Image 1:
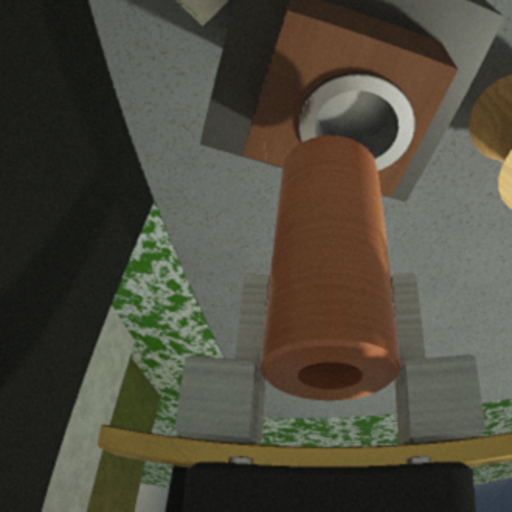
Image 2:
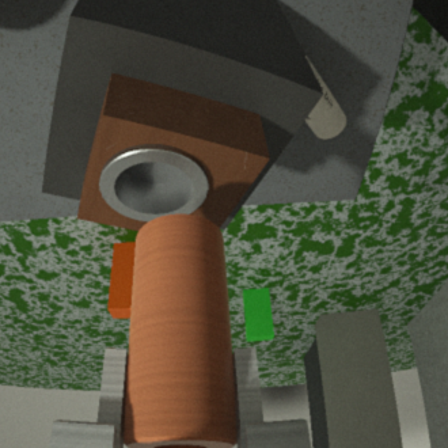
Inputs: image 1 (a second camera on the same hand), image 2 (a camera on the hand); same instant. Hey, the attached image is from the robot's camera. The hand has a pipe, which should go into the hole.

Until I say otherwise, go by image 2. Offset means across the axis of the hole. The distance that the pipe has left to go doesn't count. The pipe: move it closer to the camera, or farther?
Farther

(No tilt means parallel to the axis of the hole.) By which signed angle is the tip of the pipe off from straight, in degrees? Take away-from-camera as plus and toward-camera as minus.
+3°

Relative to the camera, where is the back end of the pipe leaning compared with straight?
Toward the camera

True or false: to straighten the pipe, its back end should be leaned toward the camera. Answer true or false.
false

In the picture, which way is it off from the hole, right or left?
right
